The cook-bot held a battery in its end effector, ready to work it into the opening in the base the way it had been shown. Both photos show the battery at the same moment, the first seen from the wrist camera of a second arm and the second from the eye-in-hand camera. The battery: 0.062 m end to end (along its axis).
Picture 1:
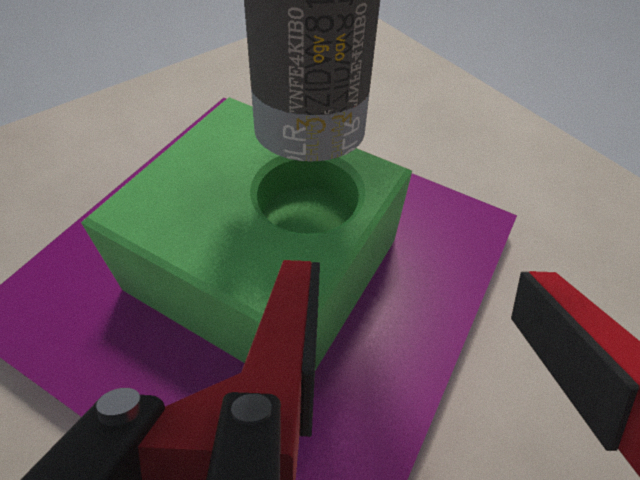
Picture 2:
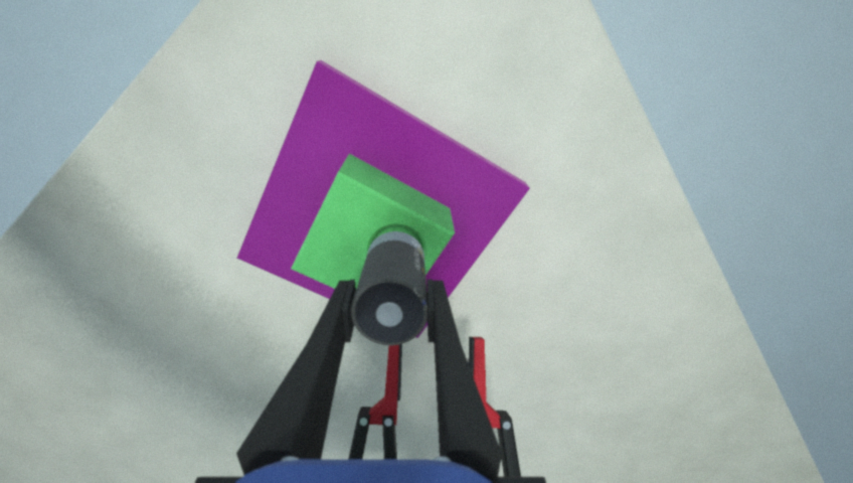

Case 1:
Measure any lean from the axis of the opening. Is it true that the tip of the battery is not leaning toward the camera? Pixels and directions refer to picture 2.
Yes
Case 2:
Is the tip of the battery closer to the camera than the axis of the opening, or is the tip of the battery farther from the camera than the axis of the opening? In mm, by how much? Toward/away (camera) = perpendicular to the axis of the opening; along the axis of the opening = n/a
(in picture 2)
closer, 6.0 mm
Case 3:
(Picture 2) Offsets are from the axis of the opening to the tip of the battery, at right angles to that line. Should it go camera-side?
No.
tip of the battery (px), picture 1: (309, 129)
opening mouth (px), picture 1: (308, 189)
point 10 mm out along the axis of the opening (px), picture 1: (308, 167)
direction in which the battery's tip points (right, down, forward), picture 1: [-0.03, 0.70, 0.71]
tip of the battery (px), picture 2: (395, 258)
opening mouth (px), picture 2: (397, 251)
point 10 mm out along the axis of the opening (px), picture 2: (396, 258)
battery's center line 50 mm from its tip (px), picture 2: (391, 301)
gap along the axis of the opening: 19.6 mm
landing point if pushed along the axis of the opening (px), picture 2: (397, 242)
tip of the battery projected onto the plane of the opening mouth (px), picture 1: (309, 176)
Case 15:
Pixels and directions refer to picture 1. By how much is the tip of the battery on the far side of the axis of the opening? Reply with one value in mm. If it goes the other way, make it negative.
6.0
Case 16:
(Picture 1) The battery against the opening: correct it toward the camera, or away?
toward the camera
